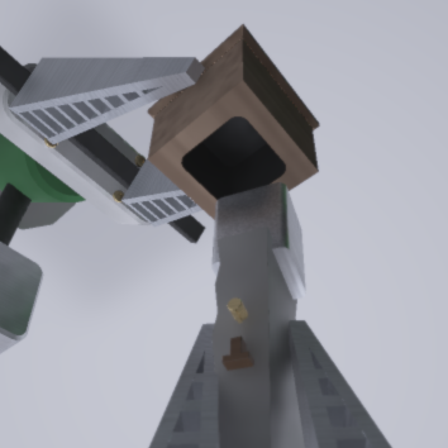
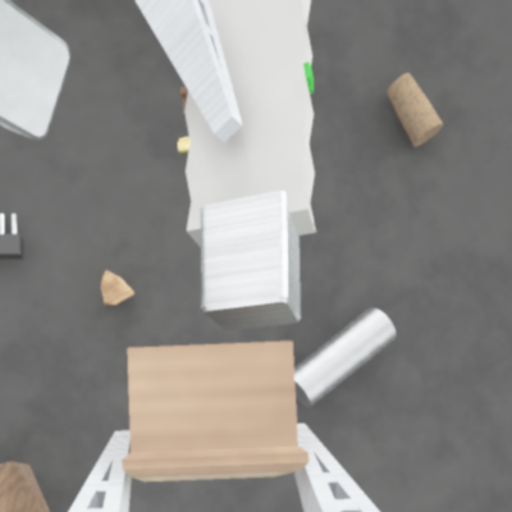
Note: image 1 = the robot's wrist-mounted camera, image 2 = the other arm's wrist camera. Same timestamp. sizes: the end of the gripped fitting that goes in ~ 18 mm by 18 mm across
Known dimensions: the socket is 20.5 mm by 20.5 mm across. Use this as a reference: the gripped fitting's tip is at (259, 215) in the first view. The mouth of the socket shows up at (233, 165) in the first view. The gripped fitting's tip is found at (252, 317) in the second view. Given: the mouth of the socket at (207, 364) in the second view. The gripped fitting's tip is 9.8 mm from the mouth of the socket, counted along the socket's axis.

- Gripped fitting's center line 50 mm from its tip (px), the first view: (260, 388)
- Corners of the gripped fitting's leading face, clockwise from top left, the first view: (215, 199), (283, 180), (301, 231), (238, 246)
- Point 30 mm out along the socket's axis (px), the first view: (233, 248)
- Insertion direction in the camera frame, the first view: [0.02, -0.81, 0.59]
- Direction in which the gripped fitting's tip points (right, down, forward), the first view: [0.04, -0.84, 0.55]
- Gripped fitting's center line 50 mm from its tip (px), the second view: (249, 87)
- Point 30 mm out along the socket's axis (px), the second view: (201, 228)
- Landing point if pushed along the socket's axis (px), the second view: (255, 362)
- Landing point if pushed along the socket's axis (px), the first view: (258, 191)
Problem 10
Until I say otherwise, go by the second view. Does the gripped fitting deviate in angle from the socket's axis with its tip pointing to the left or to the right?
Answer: Left
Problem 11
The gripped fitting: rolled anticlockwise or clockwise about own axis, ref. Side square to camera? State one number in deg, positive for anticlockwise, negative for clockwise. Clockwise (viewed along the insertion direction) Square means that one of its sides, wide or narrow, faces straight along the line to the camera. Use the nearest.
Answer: -13
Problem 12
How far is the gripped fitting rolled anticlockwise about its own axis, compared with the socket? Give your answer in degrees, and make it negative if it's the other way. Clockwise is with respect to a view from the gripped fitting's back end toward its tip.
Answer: -20
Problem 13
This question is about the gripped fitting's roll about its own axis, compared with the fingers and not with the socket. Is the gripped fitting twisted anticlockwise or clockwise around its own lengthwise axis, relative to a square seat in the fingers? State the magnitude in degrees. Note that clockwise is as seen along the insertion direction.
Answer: Anticlockwise, 19°
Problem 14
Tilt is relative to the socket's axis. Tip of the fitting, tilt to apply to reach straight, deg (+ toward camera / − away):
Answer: 2°
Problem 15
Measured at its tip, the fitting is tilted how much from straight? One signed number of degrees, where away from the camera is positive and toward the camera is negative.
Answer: +2°
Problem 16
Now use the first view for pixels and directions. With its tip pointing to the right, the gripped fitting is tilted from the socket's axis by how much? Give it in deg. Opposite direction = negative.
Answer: +1
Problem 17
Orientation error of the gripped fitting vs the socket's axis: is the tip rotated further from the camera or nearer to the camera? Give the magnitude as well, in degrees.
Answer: Nearer, 3°
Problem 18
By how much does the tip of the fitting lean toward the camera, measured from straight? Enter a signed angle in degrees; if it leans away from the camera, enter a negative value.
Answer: 3°
